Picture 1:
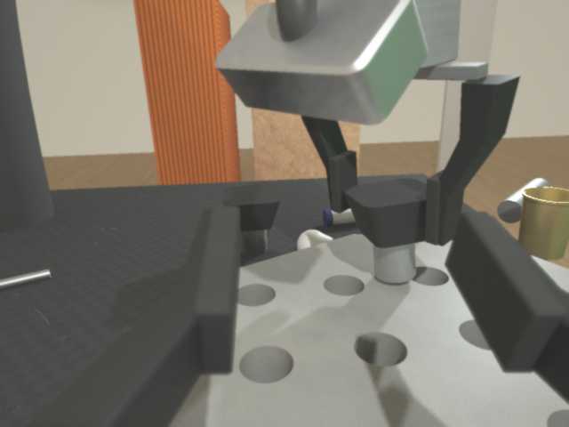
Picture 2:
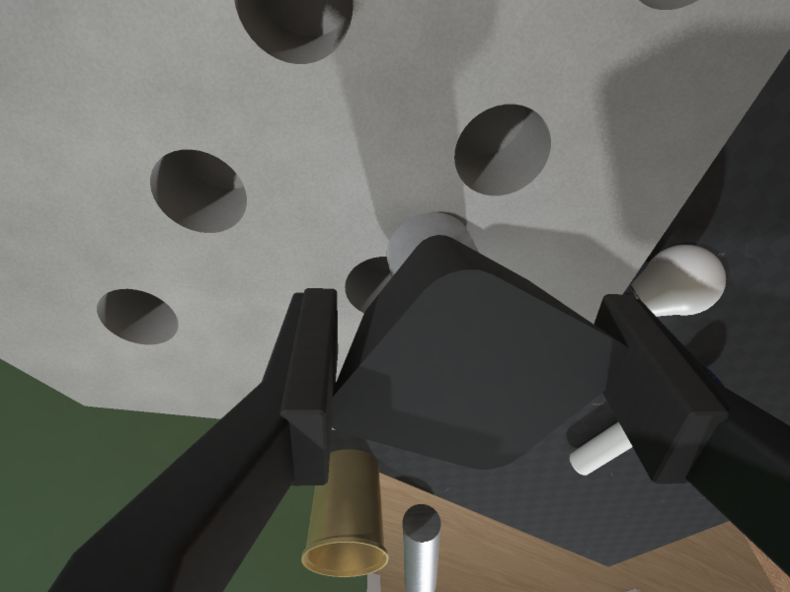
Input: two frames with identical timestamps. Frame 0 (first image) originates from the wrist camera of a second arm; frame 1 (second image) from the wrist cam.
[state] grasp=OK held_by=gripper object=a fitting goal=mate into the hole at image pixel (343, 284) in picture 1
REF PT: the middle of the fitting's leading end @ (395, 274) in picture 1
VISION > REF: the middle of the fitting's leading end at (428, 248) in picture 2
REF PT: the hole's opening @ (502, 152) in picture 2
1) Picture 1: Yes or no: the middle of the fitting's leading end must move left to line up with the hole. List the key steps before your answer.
Tip at (395, 274), hole at (343, 284)
Gap along the axis ≈ 3.0 mm
Pushed straight in, it lands at (394, 278)
Its miss has a component of 50.7 px right
Scale that way ≈ 1.67 px/mm
Offset = 50.7 / 1.67 = 30.4 mm
Answer: yes

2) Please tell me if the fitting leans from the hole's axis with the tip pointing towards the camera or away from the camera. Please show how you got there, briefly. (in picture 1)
If it were straight, the fitting would be seen about 62° from end-on
It's seen about 64° from end-on
Its back end leans 64 - 62 = 2° away from the camera, so its tip points towards the camera
Answer: towards

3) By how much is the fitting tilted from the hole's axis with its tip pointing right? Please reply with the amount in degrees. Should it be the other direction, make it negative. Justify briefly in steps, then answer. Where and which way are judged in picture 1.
Tip at (395, 274)
50 mm back along its center line: (391, 195)
If it were straight, that would be at (400, 197)
The difference has a component of 9.3 px left
At about 1.79 px/mm, that's 9.3 / 1.79 = 5.2 mm
Its back end leans asin(5.2 / 50) = 6° that way, so its tip points right
Answer: 6

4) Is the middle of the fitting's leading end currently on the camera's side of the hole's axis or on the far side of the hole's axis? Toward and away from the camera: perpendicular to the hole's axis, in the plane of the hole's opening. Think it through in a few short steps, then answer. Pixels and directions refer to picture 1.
Picture 1: tip at (395, 274), hole at (343, 284)
Picture 2: tip at (428, 248), hole at (502, 152)
Let g be the gap along the axis, d the offset away from picture 1's camera, and s the offset to the right in picture 1
s ≈ 30.2 mm
In picture 1 it looks 7.8 mm out along the axis: 0.86 g + 0.5 d - 0.03 s = 7.8
In picture 2 it looks 13.5 mm out along the axis: 0.47 g + 0.88 d + 0.04 s = 13.5
Solving: g = 2.9 mm, d = 12.4 mm
Answer: far side
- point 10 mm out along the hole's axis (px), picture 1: (344, 270)
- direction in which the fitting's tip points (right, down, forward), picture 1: [0.12, 0.95, 0.28]
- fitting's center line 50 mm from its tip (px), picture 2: (476, 379)
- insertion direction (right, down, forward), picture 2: [-0.04, -0.65, 0.76]
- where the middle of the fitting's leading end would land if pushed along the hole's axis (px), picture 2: (427, 242)

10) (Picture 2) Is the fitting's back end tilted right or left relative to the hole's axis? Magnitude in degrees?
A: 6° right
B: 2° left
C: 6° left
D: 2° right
A

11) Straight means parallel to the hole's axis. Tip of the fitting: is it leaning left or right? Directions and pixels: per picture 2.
Left.
